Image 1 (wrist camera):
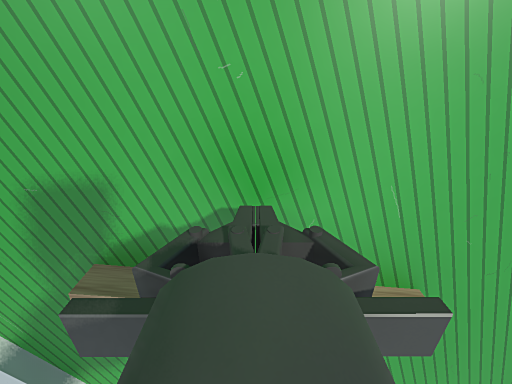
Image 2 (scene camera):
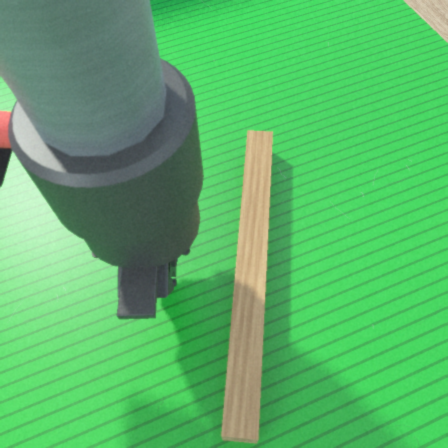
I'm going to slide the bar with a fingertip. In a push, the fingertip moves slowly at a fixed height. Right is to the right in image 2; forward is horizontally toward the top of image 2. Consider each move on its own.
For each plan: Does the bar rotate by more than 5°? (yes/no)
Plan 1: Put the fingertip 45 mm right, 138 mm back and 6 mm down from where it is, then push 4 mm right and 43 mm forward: no
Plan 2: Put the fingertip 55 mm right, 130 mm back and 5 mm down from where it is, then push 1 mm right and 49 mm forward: no
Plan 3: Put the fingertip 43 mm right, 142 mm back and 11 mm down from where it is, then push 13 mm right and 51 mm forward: no
